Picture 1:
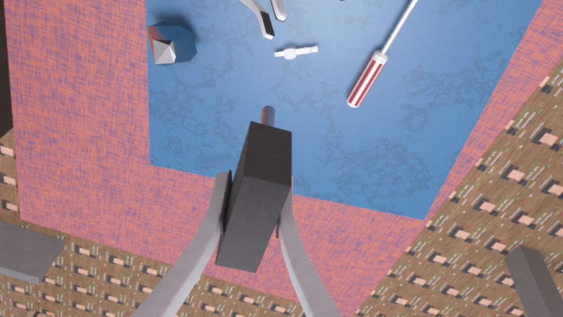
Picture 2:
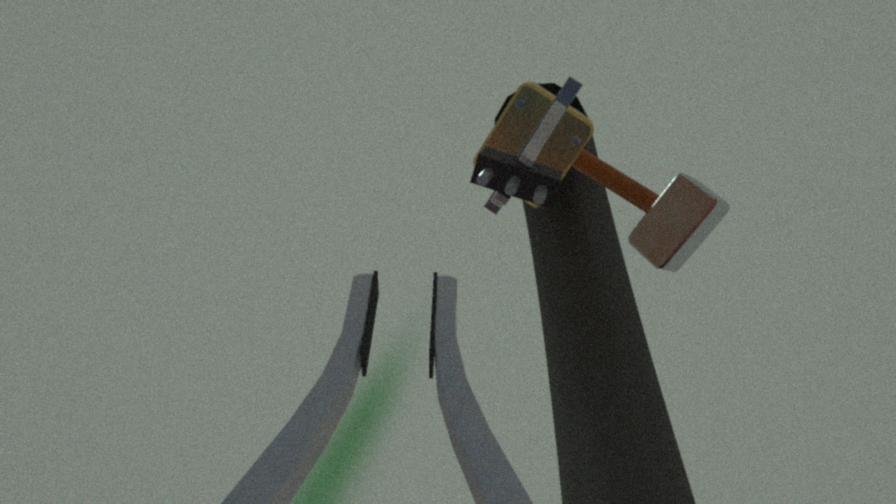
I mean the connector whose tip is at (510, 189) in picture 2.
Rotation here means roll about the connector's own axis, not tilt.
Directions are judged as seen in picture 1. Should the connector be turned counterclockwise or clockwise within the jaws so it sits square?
counterclockwise

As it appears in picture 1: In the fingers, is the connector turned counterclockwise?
no
